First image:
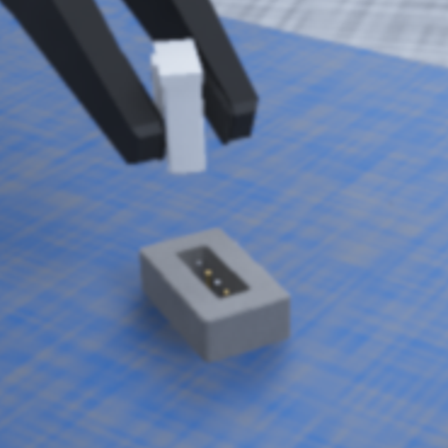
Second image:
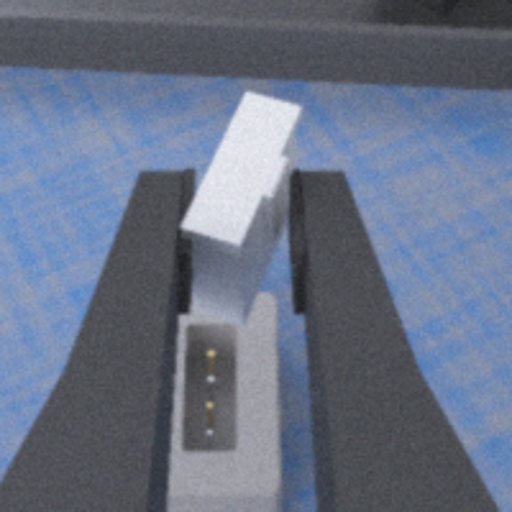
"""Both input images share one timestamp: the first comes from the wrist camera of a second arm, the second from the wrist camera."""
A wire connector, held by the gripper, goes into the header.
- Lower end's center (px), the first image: (184, 155)
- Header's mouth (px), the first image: (212, 271)
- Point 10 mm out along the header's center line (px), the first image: (210, 227)
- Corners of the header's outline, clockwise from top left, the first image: (174, 253), (206, 244), (252, 289), (218, 299)
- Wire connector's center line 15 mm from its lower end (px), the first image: (178, 77)
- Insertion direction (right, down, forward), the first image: [0.01, 0.83, 0.56]
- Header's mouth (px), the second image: (210, 385)
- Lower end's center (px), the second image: (246, 255)
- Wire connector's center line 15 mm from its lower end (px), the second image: (243, 184)
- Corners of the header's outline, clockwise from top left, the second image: (185, 323), (237, 323), (236, 452), (181, 452)
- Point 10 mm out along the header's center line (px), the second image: (209, 340)
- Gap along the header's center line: 27 mm
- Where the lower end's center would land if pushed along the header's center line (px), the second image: (246, 382)
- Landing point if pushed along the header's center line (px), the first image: (190, 278)

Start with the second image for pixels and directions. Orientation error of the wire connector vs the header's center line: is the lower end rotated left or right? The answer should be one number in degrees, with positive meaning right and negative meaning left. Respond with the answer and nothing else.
1

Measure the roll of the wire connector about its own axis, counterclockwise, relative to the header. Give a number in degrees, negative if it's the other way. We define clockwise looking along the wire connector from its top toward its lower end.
-21

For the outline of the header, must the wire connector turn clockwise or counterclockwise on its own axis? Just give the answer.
Counterclockwise

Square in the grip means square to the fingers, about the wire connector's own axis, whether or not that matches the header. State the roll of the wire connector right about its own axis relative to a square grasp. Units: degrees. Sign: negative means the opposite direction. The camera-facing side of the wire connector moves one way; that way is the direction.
-21

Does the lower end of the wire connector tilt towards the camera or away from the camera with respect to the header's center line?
Away

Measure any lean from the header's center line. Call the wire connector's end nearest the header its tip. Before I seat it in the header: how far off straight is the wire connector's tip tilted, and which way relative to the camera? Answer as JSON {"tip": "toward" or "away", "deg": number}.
{"tip": "away", "deg": 6}

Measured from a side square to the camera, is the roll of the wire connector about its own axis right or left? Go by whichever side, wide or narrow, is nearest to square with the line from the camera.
Left
